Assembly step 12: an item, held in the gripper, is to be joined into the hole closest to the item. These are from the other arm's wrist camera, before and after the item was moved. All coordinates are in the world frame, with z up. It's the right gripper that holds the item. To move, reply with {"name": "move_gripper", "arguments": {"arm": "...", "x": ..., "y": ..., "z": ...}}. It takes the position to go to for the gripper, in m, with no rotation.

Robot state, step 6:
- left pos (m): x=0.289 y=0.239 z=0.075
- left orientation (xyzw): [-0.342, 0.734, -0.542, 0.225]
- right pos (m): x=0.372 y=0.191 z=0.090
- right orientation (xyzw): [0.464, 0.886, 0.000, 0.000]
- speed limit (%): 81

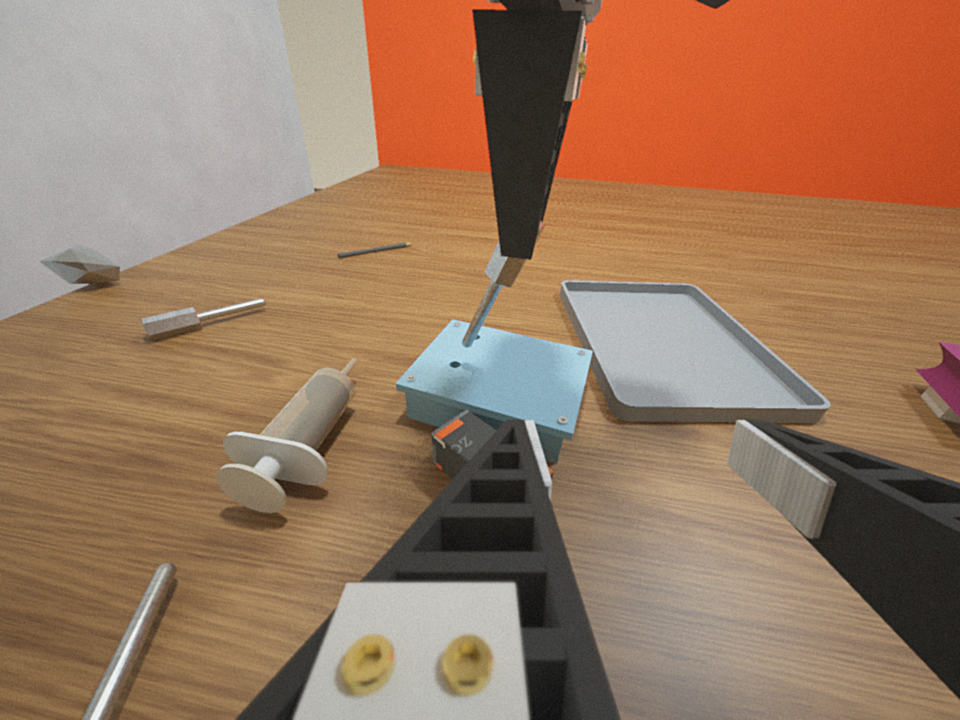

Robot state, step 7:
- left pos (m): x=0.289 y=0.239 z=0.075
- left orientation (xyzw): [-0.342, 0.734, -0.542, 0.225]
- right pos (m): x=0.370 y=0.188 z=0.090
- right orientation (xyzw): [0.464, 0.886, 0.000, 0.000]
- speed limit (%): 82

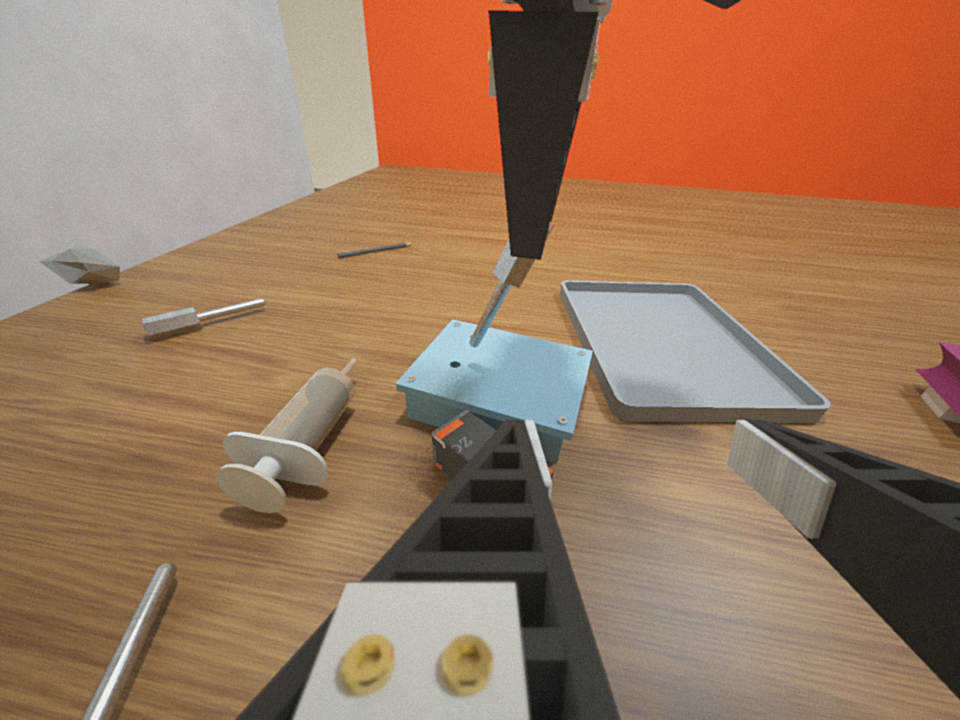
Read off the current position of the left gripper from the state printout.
x=0.289 y=0.239 z=0.075

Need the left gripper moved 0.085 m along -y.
{"name": "move_gripper", "arguments": {"arm": "left", "x": 0.289, "y": 0.154, "z": 0.075}}
